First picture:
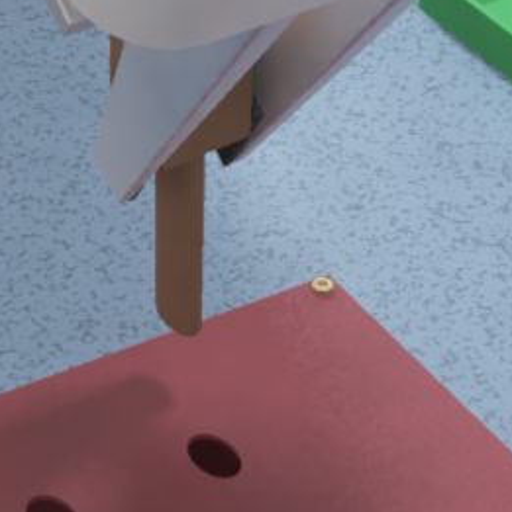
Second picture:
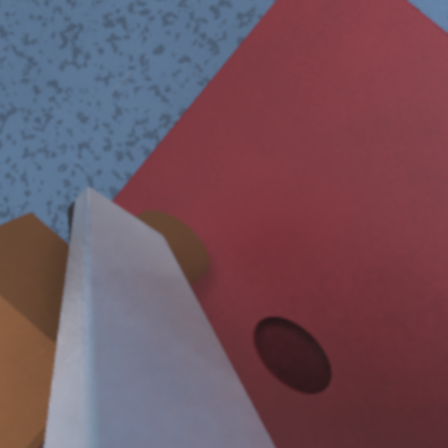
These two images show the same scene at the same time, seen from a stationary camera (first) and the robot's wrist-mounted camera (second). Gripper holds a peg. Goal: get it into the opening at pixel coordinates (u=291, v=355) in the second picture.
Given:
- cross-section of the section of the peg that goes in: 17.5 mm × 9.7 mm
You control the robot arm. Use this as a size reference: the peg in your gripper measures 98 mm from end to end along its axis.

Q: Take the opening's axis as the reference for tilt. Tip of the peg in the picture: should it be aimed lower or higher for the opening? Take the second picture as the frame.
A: lower

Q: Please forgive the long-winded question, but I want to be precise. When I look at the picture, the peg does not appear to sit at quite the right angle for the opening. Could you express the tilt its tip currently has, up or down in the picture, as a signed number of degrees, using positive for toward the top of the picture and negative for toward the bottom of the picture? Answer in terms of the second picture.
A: +10°

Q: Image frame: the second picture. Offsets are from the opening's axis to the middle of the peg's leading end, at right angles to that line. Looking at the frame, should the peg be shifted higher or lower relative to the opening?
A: Lower

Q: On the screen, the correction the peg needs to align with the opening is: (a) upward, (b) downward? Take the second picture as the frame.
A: (b) downward

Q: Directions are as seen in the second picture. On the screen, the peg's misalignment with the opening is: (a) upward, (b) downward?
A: (a) upward

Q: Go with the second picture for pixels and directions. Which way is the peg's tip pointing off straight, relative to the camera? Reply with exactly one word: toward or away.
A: away

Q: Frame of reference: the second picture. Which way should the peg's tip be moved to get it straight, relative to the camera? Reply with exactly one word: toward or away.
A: toward

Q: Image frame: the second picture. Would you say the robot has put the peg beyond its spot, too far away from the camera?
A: Yes

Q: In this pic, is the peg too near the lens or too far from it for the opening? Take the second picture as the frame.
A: Too far
